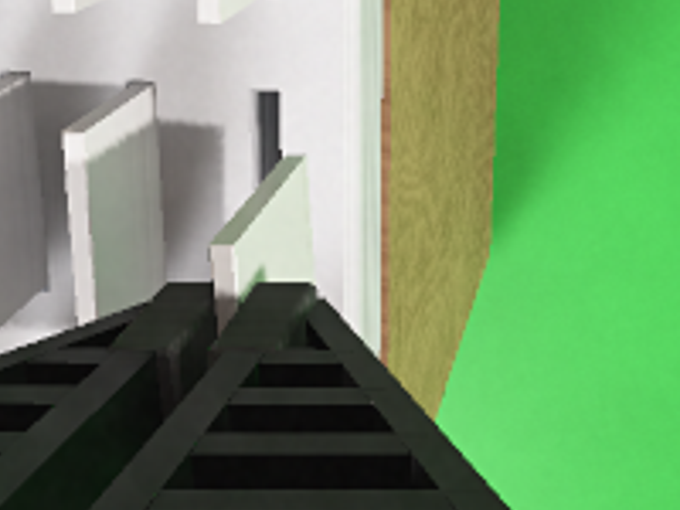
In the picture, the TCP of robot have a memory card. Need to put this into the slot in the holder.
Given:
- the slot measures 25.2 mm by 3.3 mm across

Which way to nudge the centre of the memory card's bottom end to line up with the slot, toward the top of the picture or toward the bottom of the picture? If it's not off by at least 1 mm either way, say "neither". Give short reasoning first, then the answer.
Leading end at (304, 266), slot at (267, 203)
Gap along the axis ≈ 10.1 mm
Pushed straight in, it lands at (325, 235)
Its miss has a component of 32.1 px toward the bottom of the picture
Scale that way ≈ 8.71 px/mm
Offset = 32.1 / 8.71 = 3.7 mm
Final answer: Up

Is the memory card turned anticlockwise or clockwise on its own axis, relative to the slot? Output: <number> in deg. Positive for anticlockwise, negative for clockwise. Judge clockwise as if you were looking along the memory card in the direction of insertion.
3

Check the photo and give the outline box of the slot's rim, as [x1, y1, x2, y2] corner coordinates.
[249, 88, 284, 310]

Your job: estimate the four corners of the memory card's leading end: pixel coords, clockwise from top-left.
(286, 153), (307, 153), (322, 374), (302, 373)

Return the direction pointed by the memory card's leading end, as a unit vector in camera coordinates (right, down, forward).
[-0.01, -0.36, 0.93]
